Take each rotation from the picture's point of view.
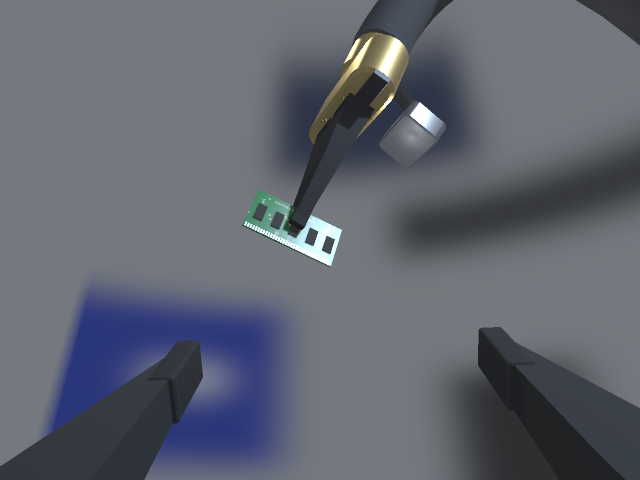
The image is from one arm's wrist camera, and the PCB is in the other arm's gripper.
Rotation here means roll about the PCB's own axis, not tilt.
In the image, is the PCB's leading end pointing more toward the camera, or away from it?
toward
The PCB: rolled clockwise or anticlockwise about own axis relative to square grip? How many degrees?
anticlockwise, 5 deg
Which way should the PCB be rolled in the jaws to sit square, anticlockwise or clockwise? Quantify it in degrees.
clockwise, 5 deg
